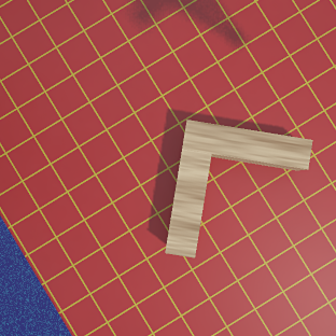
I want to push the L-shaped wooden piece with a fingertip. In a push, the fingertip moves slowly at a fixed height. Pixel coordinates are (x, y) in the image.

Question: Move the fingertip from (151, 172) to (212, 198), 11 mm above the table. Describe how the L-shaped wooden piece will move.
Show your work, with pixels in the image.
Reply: In the image, it goes mostly right.
The center of mass is at (219, 171).
The push's line passes below the center of mass.
Pushing right, below the center of mass, turns it counterclockwise.
Answer: It slides, and turns counterclockwise by about 25° (seen from above).
